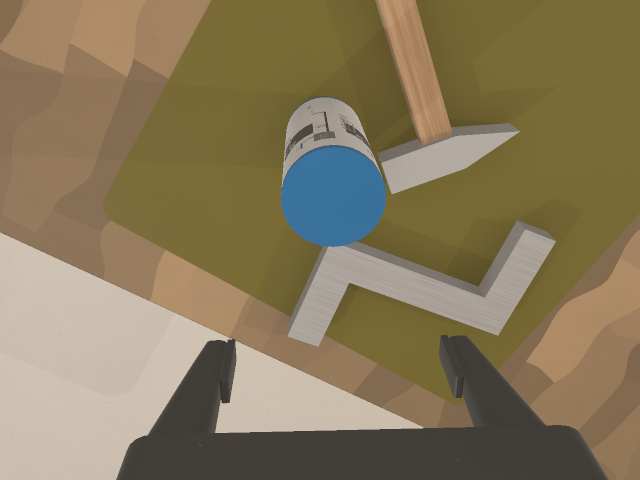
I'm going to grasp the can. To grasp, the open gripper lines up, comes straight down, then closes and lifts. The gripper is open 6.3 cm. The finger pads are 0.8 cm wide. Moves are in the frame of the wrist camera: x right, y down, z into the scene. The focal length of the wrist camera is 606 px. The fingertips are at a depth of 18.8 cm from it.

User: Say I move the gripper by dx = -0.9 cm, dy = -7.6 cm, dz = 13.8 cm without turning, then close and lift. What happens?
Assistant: A finger hits the can on the way in.

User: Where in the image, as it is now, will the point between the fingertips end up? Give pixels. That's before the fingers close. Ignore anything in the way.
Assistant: (314, 159)

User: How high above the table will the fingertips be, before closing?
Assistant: 10.6 cm
